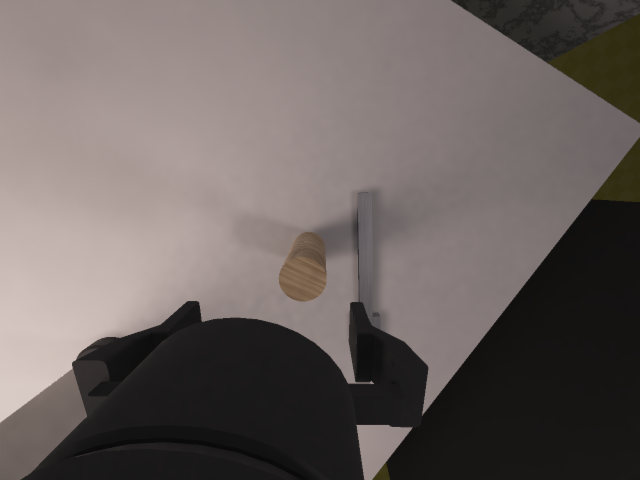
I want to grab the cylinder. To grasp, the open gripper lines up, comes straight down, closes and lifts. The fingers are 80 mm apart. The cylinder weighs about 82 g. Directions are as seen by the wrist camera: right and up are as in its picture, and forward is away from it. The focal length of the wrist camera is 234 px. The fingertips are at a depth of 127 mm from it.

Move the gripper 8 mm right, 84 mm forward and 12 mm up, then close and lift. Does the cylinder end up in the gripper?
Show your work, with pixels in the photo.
Open fingertips: [257, 276] and [346, 276]
Their height above the table: 92 mm
Way in: clear.
The fingers overlap it by 9 mm from their tips.
Width at the pads: 40 mm
Once gripped, the pads press on it head-on.
Weight: about 82 g
Center of mass: [306, 260], 1 mm horizontally from the middle of where it's gripped
The pads can hold that.
Answer: Yes.
